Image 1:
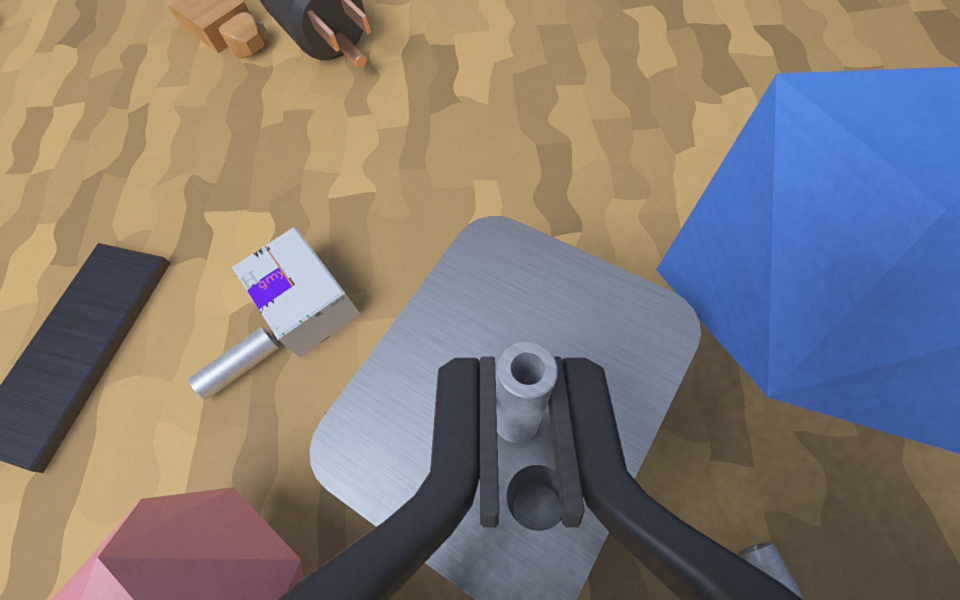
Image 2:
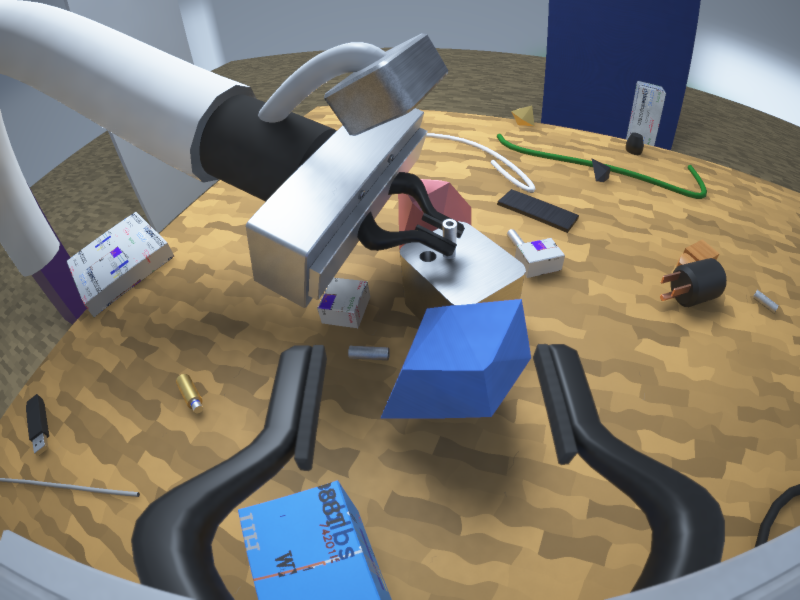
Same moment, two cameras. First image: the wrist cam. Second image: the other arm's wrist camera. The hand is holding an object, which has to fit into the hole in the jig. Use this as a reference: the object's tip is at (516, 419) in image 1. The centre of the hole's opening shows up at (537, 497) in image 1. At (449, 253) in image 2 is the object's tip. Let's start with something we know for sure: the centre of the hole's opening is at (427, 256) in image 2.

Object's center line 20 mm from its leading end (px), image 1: (526, 376)
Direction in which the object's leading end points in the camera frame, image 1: [0.00, 0.49, 0.87]
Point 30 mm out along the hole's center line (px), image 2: (426, 212)
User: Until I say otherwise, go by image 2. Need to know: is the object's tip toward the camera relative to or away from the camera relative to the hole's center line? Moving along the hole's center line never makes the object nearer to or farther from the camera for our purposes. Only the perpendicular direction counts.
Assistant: Toward
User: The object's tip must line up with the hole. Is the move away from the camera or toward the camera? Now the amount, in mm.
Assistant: Away, 2 mm
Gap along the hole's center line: 3 mm
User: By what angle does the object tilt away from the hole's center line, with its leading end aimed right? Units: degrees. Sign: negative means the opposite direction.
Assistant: -1
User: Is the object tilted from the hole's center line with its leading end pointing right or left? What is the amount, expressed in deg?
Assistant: Left, 1°
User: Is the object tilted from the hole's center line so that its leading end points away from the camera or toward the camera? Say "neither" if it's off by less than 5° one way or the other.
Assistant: Away
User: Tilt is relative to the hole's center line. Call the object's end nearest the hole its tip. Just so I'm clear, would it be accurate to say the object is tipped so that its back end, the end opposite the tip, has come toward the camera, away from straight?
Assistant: Yes
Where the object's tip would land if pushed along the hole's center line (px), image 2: (449, 257)
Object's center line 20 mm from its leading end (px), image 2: (449, 227)
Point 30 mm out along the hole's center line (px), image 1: (537, 470)
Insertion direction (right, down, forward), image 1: [0.10, 0.44, 0.89]
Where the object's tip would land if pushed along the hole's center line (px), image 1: (517, 423)
